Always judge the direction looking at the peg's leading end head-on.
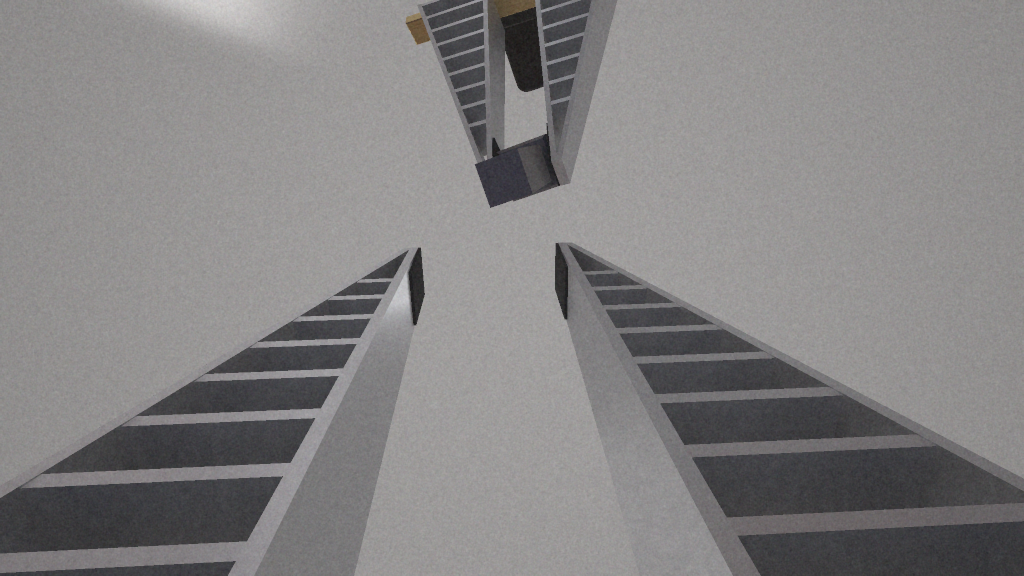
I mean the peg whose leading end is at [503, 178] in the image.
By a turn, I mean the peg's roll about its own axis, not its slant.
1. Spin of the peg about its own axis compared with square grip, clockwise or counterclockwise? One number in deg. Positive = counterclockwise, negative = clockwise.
5
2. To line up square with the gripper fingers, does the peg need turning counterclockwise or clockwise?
clockwise
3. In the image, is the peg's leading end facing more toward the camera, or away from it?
toward
